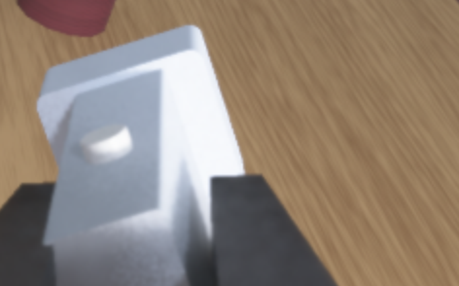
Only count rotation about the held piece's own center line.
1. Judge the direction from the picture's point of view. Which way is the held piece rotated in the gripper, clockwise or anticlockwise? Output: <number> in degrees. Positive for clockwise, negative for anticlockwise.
-15
